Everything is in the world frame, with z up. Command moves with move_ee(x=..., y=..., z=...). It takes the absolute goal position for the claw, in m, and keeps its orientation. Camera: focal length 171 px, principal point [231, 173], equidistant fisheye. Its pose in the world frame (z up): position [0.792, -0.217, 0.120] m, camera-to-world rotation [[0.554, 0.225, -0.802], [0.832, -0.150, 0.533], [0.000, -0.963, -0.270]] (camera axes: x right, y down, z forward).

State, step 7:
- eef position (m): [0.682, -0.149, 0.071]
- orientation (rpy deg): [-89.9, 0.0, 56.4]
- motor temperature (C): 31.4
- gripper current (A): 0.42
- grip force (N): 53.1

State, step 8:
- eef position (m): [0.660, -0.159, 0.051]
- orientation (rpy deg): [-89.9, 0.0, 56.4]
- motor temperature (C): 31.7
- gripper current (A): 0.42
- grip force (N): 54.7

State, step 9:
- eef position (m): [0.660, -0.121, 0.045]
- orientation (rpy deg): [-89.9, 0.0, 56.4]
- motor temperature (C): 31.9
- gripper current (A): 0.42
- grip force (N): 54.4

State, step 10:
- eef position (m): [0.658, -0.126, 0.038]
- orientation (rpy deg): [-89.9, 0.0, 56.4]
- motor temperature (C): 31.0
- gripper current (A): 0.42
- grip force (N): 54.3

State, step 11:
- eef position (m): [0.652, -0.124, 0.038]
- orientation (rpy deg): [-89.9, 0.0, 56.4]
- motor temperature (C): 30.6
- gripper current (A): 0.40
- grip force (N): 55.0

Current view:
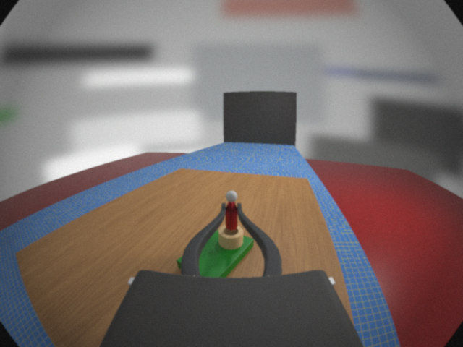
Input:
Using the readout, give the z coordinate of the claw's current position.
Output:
0.038

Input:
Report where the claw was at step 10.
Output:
[0.658, -0.126, 0.038]
